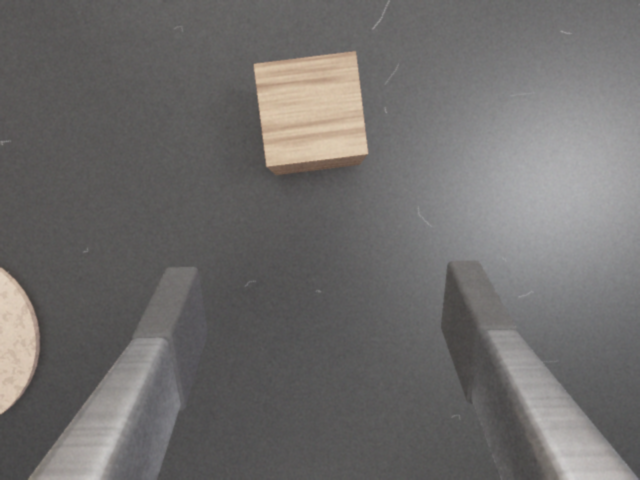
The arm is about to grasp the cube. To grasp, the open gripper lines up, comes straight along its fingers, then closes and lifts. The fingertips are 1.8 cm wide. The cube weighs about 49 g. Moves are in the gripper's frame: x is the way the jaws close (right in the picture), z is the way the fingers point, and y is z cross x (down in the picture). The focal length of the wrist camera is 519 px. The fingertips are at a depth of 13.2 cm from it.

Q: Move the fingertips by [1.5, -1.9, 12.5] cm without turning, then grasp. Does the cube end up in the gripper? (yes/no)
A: no

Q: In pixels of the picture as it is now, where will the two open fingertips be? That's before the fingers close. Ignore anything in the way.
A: [283, 108] and [418, 105]
